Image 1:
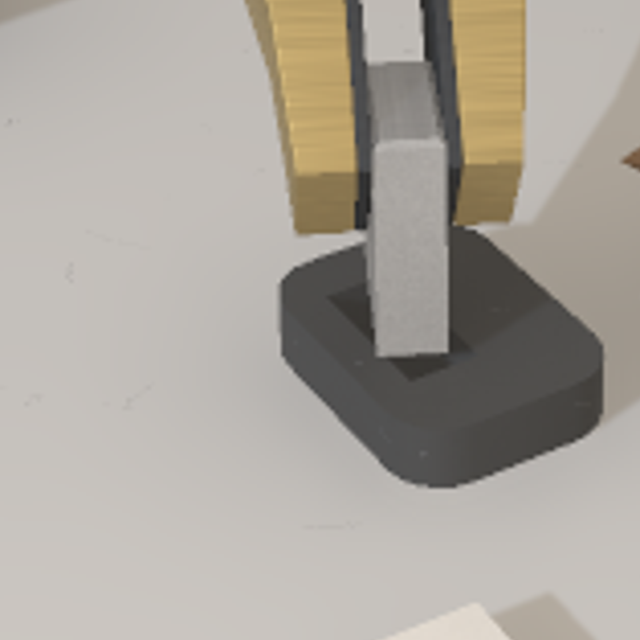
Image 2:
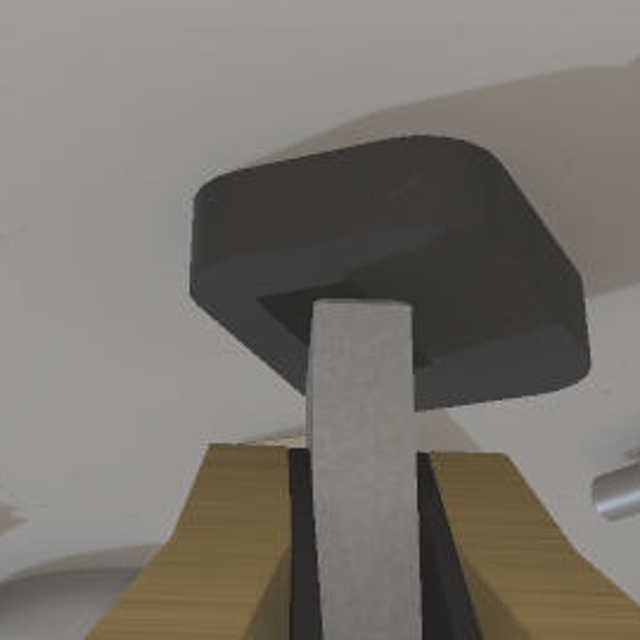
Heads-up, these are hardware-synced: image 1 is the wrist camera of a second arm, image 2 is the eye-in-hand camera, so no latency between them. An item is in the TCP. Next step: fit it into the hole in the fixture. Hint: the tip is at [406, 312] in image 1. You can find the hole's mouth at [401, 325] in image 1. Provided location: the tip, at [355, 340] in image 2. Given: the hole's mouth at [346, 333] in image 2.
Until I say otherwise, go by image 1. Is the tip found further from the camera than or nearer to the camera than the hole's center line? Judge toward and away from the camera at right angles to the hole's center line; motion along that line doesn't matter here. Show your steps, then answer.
Image 1: tip at [406, 312], hole at [401, 325]
Image 2: tip at [355, 340], hole at [346, 333]
Let g be the gap along the axis, d the offset away from image 1's camera, and s the offset to the right in image 1
s ≈ 0.6 mm
In image 1 it looks 1.6 mm out along the axis: 0.82 g + 0.58 d = 1.6
In image 2 it looks 0.6 mm out along the axis: 0.92 g - 0.39 d + 0.05 s = 0.6
Solving: g = 1.1 mm, d = 1.2 mm
So: Further

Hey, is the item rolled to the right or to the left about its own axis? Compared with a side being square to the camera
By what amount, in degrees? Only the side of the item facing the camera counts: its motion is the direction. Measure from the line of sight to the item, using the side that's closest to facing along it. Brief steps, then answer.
Across its tip, its midline runs from [378, 314] to [434, 310]
Square to the camera, that would run from [378, 313] to [434, 312]
So it's rolled about 4° to the right
So: 4 deg right

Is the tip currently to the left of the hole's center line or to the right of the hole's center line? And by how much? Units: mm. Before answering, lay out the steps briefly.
Tip at [406, 312], hole at [401, 325]
Gap along the axis ≈ 1.1 mm
Pushed straight in, it lands at [406, 320]
Its miss has a component of 5.2 px to the right
Scale that way ≈ 8.23 px/mm
Offset = 5.2 / 8.23 = 0.6 mm
So: 0.6 mm right

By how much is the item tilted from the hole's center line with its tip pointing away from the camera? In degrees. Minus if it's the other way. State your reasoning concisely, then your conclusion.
Tip at [406, 312]
20 mm back along its center line: [404, 172]
If it were straight, that would be at [404, 172]
The difference has a component of 0.3 px further from the camera
At about 4.56 px/mm, that's 0.3 / 4.56 = 0.1 mm
Its back end leans asin(0.1 / 20) = 0° that way
So: 0

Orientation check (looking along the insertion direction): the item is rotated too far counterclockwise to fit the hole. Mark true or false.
False
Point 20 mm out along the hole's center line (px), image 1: [399, 186]
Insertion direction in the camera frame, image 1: [-0.02, 0.87, 0.49]
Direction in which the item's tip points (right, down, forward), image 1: [-0.01, 0.87, 0.49]
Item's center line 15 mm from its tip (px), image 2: [357, 505]
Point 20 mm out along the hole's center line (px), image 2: [349, 556]
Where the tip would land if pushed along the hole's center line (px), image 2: [355, 328]

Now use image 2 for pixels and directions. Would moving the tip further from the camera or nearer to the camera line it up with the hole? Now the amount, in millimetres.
1.0 mm further

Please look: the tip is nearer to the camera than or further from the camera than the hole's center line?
Nearer
